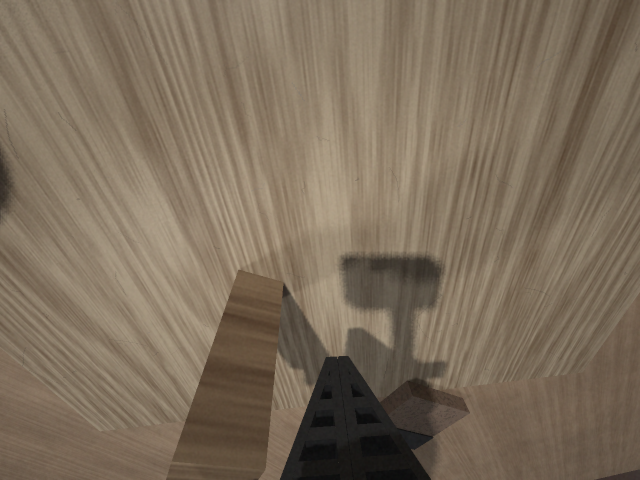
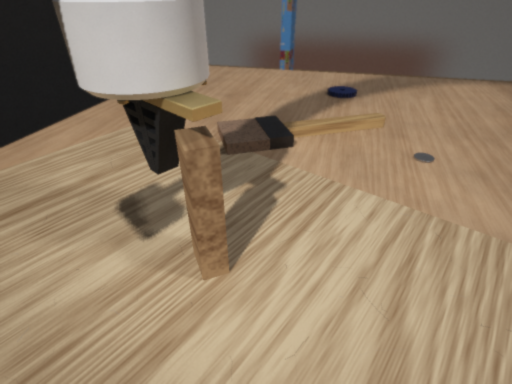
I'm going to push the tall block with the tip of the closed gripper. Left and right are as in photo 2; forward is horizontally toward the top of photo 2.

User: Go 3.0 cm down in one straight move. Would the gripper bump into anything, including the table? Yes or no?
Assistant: Yes
